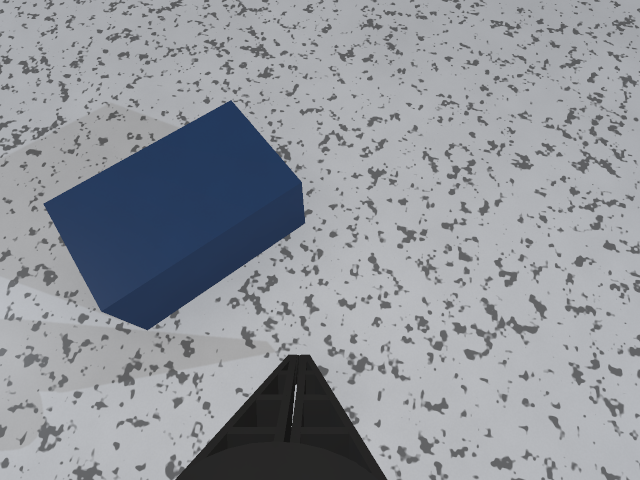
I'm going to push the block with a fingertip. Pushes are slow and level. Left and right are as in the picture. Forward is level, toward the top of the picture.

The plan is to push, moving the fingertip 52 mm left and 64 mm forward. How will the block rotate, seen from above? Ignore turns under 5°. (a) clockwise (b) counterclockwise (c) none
c
